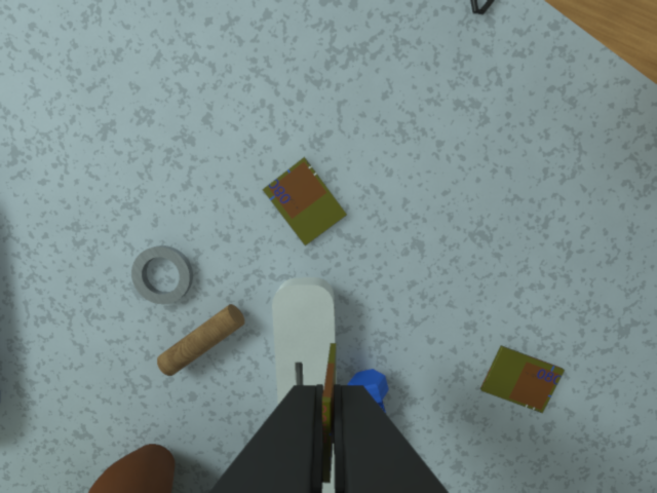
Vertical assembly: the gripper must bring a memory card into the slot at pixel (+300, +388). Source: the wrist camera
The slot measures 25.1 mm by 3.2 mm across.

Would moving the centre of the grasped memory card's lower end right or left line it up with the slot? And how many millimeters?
Left, 12.2 mm

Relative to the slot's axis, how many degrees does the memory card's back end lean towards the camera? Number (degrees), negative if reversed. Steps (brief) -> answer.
If it were straight, the memory card would be seen about 29° from end-on
It's seen about 31° from end-on
Its back end leans 31 - 29 = 2° away from the camera, so its leading end points towards the camera
So: -2

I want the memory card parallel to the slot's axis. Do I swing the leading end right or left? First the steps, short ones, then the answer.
Leading end at (333, 375)
30 mm back along its center line: (326, 437)
If it were straight, that would be at (331, 433)
The difference has a component of 4.0 px left
At about 3.83 px/mm, that's 4.0 / 3.83 = 1.0 mm
Its back end leans asin(1.0 / 30) = 2° that way, so its leading end points right
So: Left

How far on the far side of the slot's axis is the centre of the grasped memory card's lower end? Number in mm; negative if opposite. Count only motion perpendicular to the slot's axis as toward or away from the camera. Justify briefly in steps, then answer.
Leading end at (333, 375), slot at (300, 388)
Gap along the axis ≈ 31.9 mm
Pushed straight in, it lands at (334, 337)
Its miss has a component of 55.1 px towards the camera
Scale that way ≈ 2.12 px/mm
Offset = 55.1 / 2.12 = 26.0 mm
So: -26.0

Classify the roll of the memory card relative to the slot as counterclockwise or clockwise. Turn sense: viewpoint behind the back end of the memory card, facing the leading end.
Clockwise

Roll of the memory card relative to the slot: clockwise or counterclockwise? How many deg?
Clockwise, 2 degrees
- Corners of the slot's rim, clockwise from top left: (295, 362), (302, 362), (304, 414), (297, 414)
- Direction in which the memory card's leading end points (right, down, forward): [0.07, -0.18, 0.98]
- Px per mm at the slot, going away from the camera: 2.1
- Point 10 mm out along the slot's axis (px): (297, 402)
